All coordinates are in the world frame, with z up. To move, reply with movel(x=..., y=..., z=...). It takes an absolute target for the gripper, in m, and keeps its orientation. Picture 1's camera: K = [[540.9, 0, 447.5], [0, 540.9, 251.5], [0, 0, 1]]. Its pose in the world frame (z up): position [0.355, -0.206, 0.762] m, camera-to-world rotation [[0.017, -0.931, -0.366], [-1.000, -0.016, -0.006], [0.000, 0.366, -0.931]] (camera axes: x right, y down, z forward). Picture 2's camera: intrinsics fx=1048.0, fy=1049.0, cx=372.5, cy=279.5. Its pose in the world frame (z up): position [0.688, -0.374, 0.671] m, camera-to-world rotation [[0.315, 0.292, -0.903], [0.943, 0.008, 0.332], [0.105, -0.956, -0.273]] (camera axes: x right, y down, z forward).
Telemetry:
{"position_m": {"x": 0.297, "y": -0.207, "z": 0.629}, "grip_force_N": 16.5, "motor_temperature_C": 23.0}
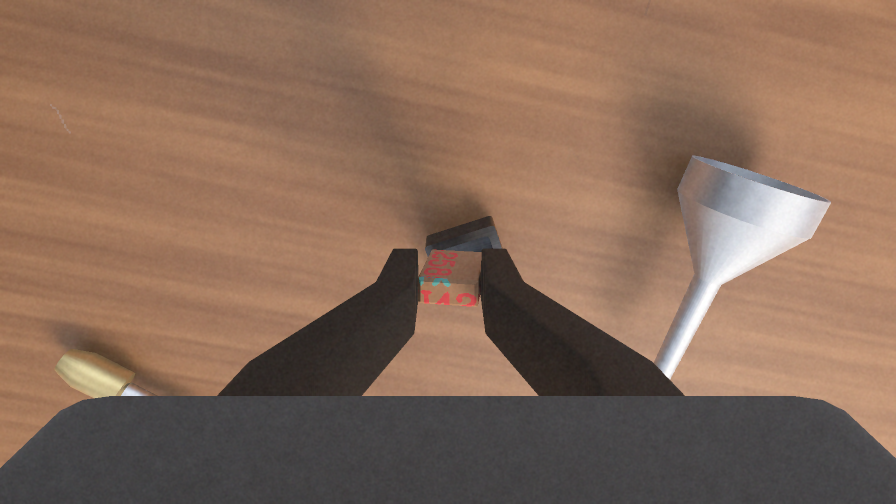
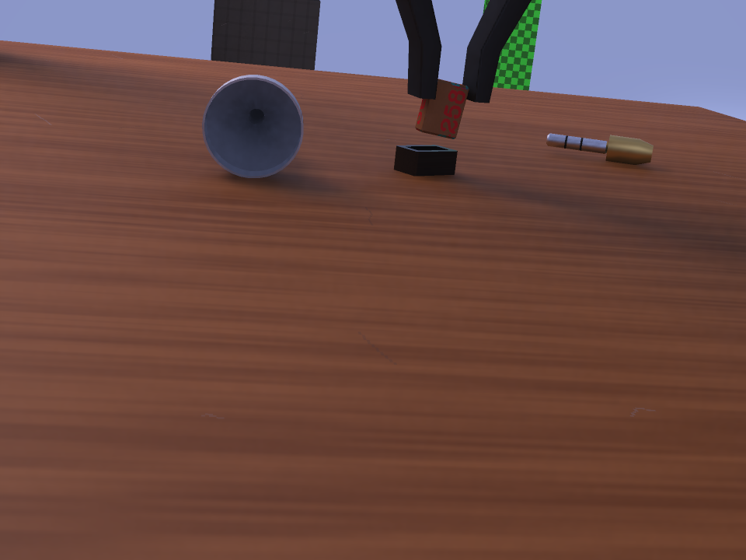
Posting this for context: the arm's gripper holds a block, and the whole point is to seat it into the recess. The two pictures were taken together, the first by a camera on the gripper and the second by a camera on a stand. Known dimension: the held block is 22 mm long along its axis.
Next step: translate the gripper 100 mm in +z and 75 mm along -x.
movel(x=0.222, y=-0.207, z=0.729)

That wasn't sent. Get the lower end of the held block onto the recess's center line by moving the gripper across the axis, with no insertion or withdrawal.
movel(x=0.296, y=-0.209, z=0.629)

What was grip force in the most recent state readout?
16.5 N
